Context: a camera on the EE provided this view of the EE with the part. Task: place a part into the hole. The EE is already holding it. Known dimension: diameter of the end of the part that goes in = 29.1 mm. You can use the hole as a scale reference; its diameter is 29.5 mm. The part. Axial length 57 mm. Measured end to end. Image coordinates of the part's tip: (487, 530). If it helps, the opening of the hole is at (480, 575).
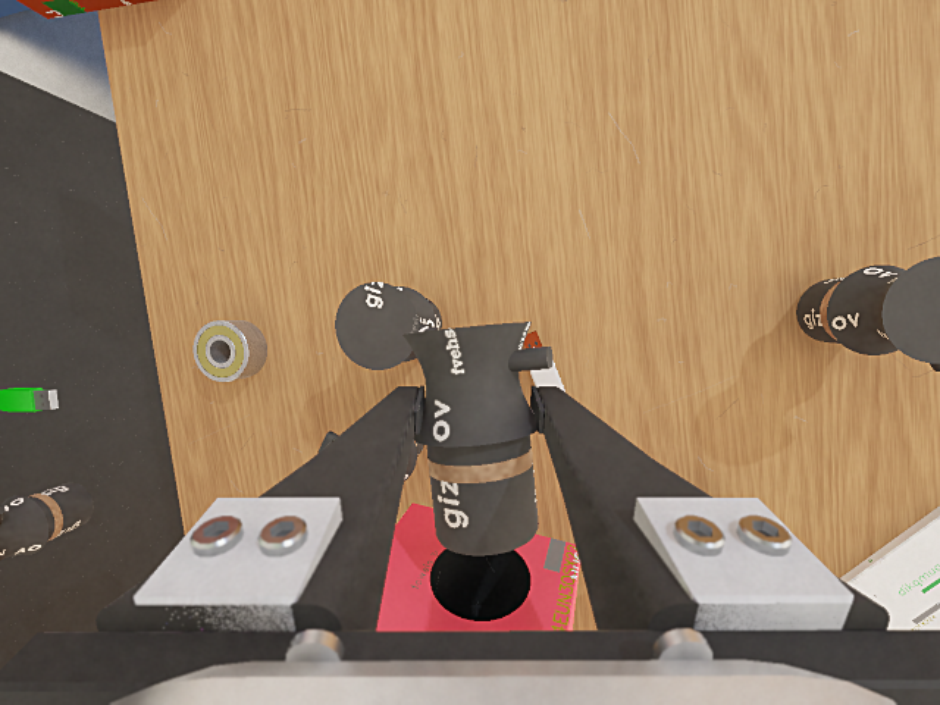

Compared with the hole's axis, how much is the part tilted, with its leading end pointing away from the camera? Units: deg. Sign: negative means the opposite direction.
-17
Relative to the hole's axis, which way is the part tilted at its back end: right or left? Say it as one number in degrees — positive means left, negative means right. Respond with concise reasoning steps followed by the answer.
Leading end at (487, 530)
50 mm back along its center line: (469, 355)
If it were straight, that would be at (490, 365)
The difference has a component of 22.0 px left
At about 3.81 px/mm, that's 22.0 / 3.81 = 5.8 mm
Its back end leans asin(5.8 / 50) = 7° that way, so its leading end points right
=> 7
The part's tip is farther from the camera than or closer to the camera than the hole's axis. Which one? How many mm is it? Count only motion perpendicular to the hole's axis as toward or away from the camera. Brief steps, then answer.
Leading end at (487, 530), hole at (480, 575)
Gap along the axis ≈ 15.2 mm
Pushed straight in, it lands at (486, 572)
Its miss has a component of 2.8 px farther from the camera
Scale that way ≈ 2.77 px/mm
Offset = 2.8 / 2.77 = 1.0 mm
=> 1.0 mm farther
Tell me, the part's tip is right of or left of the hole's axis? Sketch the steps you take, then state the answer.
Leading end at (487, 530), hole at (480, 575)
Gap along the axis ≈ 15.2 mm
Pushed straight in, it lands at (486, 572)
Its miss has a component of 6.1 px right
Scale that way ≈ 3.41 px/mm
Offset = 6.1 / 3.41 = 1.8 mm
=> right
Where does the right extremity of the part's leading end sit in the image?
(536, 527)
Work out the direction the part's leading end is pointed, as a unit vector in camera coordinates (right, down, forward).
[0.10, 0.99, 0.02]
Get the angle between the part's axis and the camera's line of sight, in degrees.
66
